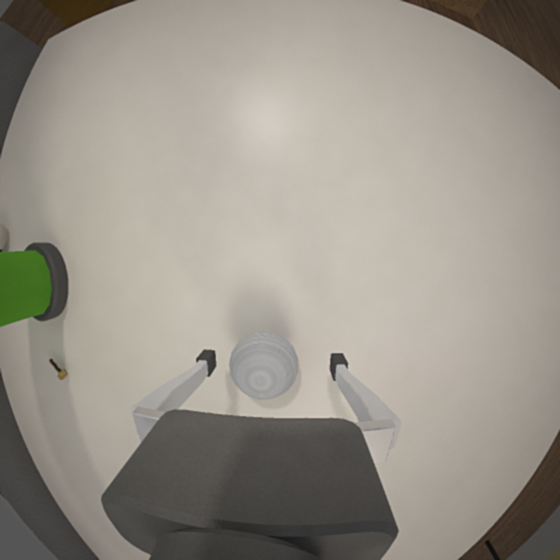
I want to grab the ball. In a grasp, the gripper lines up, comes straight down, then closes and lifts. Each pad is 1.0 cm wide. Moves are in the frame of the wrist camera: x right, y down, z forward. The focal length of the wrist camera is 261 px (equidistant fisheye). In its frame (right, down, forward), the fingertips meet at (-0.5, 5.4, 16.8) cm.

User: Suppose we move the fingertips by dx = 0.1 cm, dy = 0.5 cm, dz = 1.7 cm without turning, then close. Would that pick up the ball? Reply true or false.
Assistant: true

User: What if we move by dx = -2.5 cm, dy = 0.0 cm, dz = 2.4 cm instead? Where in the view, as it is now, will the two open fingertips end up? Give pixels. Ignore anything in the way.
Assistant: (192, 348) and (290, 353)

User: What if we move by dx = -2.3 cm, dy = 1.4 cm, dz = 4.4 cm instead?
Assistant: (203, 358) and (292, 362)

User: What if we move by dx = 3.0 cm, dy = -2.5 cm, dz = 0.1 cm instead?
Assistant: (259, 323) and (373, 323)

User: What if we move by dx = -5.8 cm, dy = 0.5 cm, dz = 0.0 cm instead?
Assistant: (142, 358) and (242, 369)

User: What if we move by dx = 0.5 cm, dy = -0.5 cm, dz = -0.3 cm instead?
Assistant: (222, 353) and (338, 355)

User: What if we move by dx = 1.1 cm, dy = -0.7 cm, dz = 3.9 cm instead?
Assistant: (240, 336) and (334, 338)

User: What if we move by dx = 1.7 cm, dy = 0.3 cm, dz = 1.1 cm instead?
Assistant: (243, 358) and (349, 359)
